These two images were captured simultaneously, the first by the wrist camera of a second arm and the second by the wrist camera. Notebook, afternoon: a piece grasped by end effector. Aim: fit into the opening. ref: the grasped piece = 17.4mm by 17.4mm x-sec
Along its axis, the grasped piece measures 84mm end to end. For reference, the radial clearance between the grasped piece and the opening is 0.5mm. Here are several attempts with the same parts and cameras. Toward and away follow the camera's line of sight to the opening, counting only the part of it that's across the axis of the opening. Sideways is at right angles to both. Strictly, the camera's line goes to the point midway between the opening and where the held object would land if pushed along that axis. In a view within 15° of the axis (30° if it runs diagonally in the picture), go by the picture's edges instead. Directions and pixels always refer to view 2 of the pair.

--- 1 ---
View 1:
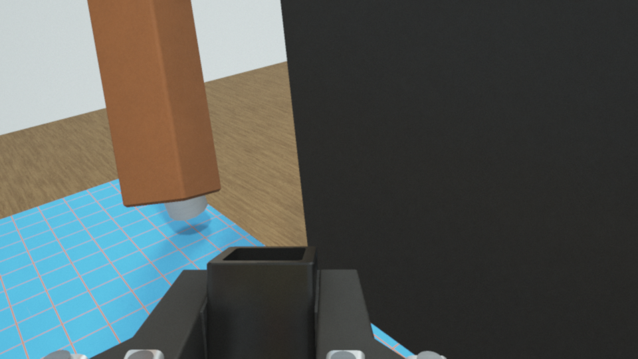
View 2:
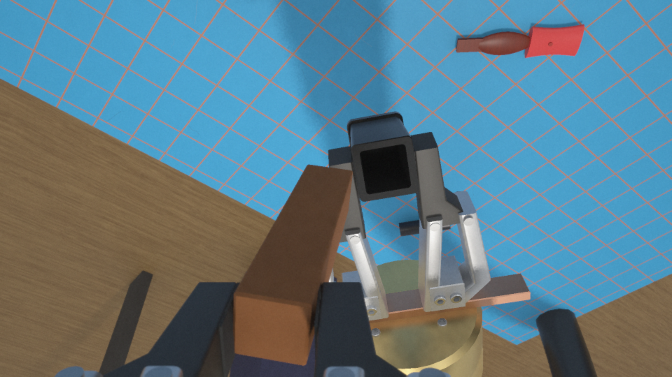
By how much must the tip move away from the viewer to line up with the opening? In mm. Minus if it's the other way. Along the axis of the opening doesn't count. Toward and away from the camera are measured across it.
-1.4

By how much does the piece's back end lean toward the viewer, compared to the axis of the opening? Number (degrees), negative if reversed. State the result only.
-4

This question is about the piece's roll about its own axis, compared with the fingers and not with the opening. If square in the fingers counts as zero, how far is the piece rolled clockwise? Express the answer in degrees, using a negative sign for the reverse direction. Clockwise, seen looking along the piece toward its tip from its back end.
6

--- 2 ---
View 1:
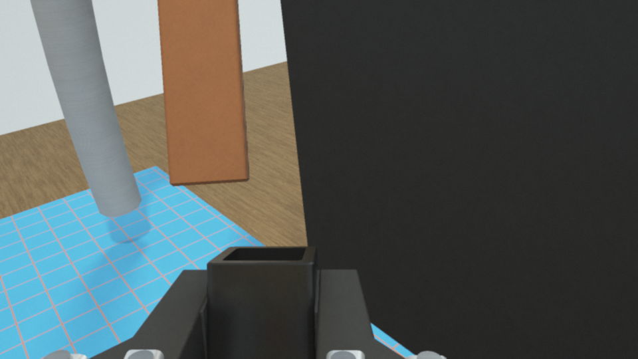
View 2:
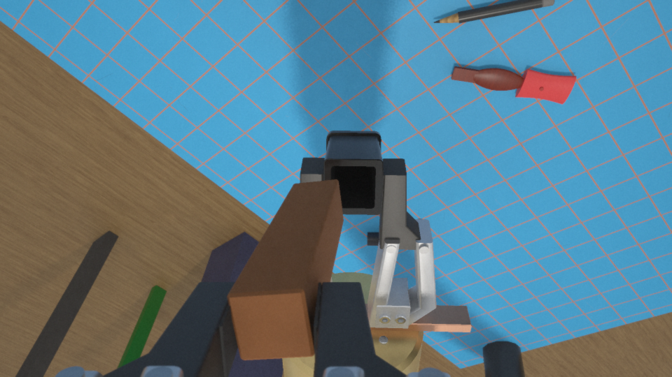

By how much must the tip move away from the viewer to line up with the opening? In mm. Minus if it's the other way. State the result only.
-2.0

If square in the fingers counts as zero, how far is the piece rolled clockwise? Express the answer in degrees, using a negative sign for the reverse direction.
-7

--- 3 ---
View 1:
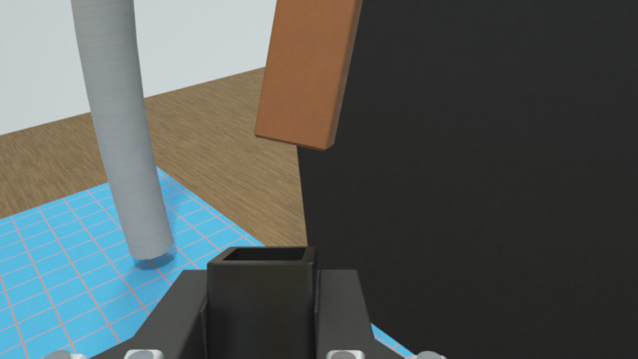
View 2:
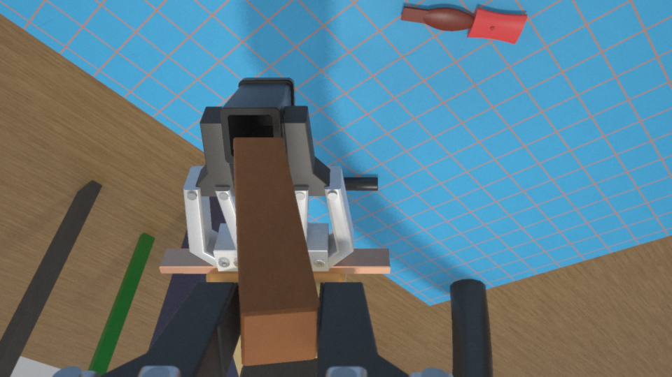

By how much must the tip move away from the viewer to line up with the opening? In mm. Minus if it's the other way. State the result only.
4.1

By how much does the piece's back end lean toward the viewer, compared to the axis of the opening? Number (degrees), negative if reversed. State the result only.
-2

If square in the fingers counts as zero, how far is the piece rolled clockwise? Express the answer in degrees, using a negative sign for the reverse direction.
6
